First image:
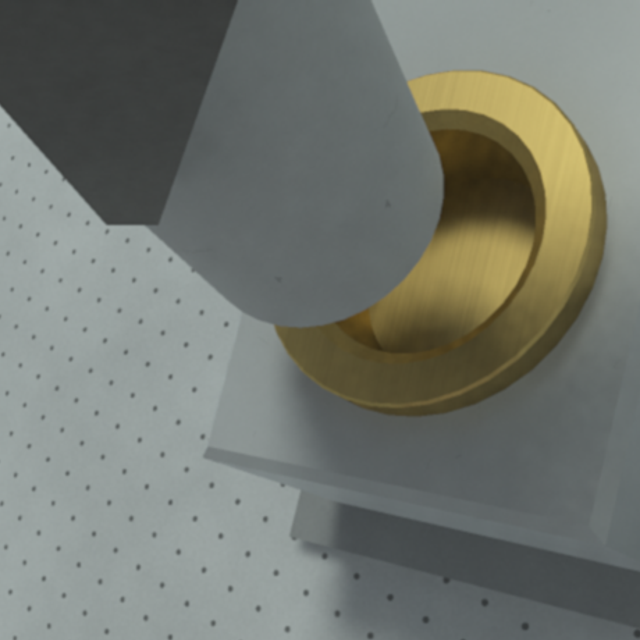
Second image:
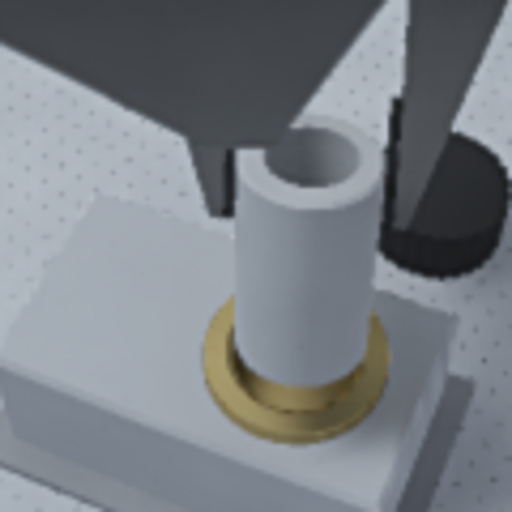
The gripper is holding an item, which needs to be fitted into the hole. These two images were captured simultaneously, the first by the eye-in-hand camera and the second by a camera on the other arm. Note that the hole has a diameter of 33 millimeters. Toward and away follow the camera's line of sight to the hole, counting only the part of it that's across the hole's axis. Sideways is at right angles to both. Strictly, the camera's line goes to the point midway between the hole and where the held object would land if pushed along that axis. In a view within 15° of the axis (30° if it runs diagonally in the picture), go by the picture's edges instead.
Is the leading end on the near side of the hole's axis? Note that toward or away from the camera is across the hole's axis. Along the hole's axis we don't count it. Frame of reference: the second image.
yes
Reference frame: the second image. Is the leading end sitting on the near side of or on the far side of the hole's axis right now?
near side
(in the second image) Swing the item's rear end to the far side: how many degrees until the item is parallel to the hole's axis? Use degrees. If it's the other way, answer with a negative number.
-11
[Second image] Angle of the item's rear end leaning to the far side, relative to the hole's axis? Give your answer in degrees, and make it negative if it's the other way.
11
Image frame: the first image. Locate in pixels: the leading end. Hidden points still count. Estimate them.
(315, 206)
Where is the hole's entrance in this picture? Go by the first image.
(412, 234)
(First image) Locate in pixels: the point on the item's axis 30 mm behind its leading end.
(219, 73)
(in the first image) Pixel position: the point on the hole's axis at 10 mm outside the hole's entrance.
(379, 206)
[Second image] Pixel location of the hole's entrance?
(296, 351)
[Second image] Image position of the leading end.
(301, 336)
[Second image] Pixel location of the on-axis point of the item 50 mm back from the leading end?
(310, 180)
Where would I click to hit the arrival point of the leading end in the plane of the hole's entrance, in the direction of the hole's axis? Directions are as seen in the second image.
(299, 371)
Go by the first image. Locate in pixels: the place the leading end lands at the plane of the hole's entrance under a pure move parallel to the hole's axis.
(375, 253)
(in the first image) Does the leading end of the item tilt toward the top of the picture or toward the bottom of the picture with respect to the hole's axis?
down
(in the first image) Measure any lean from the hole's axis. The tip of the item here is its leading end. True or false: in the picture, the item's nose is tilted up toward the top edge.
False
